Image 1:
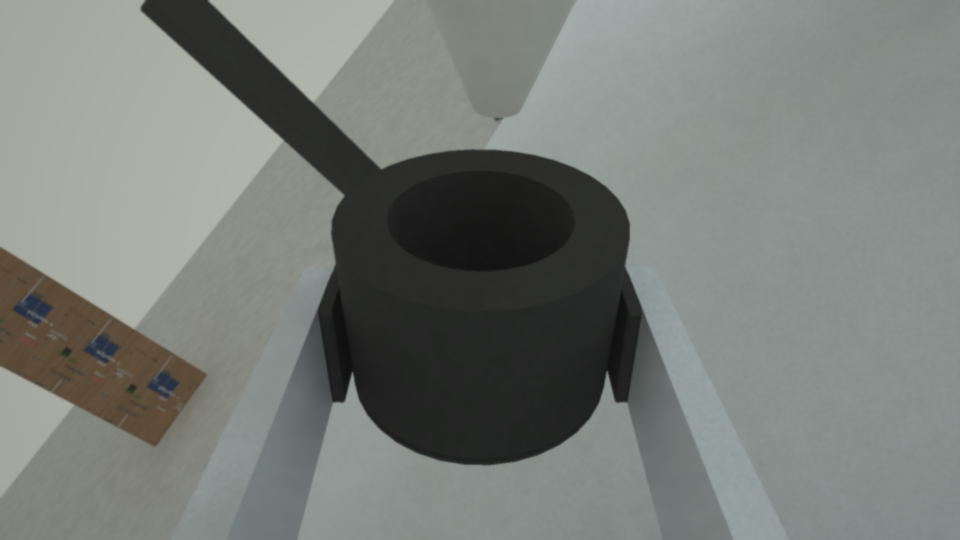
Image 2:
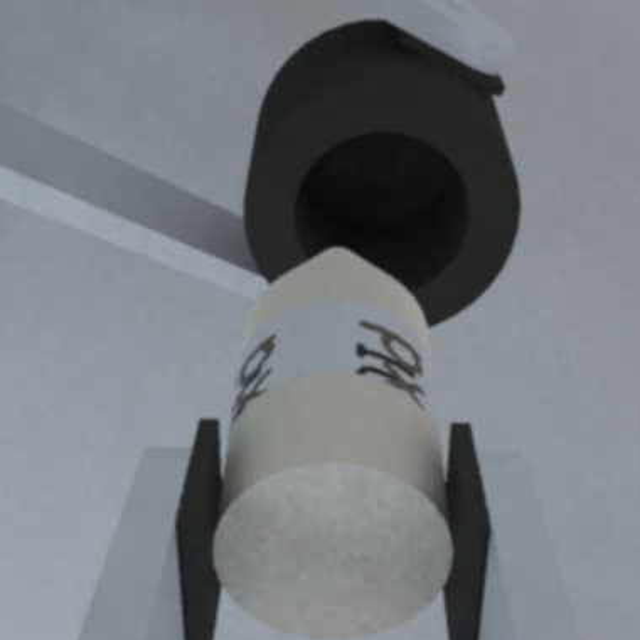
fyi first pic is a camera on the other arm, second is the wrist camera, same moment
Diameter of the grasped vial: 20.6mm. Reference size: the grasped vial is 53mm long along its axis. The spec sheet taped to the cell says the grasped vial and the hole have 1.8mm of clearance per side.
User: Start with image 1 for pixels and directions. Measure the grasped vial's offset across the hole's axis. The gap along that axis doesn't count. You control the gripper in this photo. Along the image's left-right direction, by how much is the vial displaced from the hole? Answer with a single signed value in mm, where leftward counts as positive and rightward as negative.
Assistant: -1.7 mm
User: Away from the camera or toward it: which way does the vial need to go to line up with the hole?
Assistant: away
